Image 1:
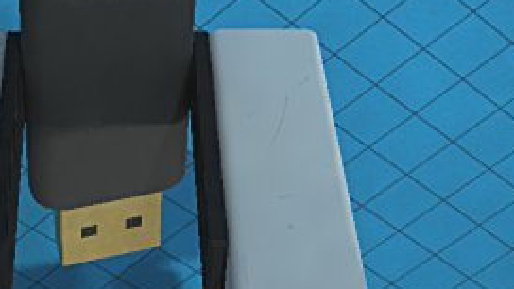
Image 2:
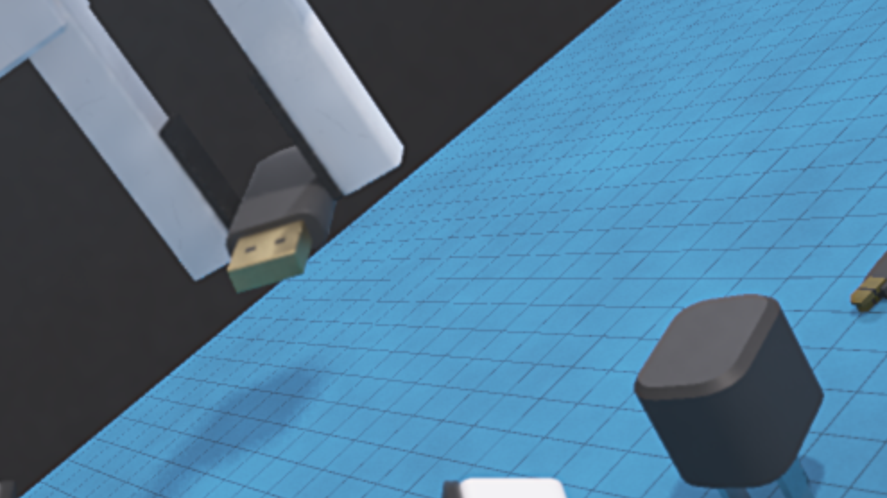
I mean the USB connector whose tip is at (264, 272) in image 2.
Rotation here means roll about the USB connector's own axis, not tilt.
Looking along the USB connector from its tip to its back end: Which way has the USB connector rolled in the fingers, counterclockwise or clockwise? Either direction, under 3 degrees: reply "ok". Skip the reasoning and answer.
clockwise

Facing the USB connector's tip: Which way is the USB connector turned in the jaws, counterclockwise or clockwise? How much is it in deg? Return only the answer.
clockwise, 13 degrees

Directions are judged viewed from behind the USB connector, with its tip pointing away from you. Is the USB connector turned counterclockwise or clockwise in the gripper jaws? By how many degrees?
counterclockwise, 13 degrees

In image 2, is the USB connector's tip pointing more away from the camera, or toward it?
toward

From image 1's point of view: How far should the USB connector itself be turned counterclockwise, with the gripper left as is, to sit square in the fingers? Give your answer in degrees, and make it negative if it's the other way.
-13
